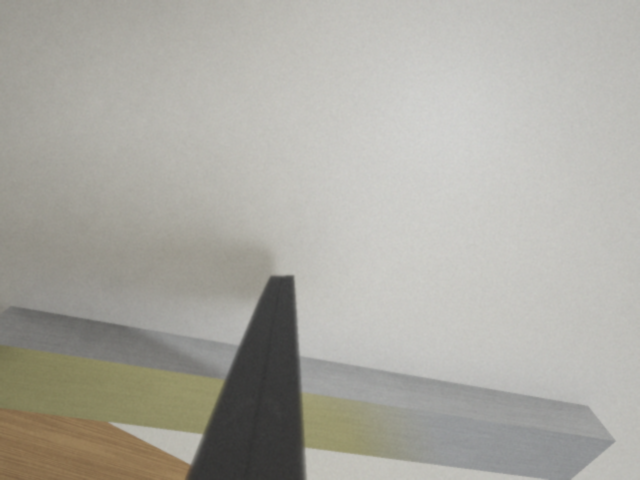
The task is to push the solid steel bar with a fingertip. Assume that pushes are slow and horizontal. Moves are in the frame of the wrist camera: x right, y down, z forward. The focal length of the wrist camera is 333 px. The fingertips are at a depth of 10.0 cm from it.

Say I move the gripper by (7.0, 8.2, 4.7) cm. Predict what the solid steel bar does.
It slides, and turns clockwise by about 20° (seen from above).

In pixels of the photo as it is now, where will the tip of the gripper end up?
(454, 465)

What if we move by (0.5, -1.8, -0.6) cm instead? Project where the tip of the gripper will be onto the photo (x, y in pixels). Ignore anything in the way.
(300, 238)

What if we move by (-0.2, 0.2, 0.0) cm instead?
(277, 307)

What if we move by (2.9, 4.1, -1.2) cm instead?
(390, 465)
